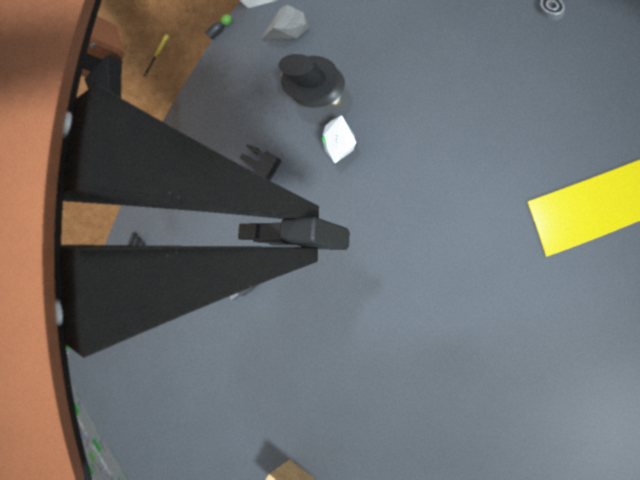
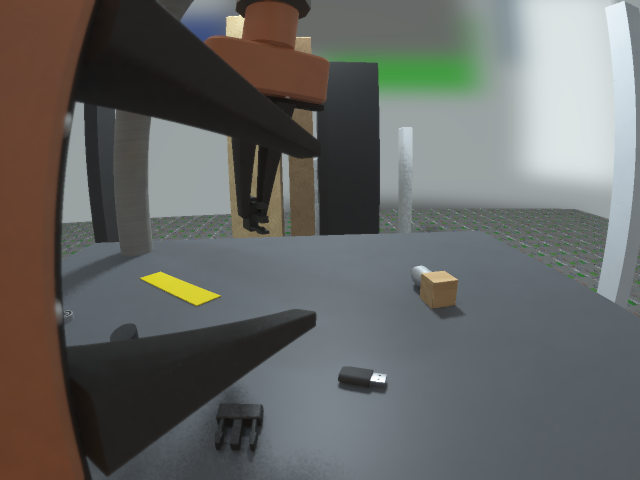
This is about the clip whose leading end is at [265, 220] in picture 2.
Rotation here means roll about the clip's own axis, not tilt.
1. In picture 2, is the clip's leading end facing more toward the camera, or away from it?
Toward

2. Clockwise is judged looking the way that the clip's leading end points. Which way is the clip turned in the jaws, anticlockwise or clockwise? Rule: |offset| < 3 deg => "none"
Clockwise

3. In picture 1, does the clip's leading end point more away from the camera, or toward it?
Away
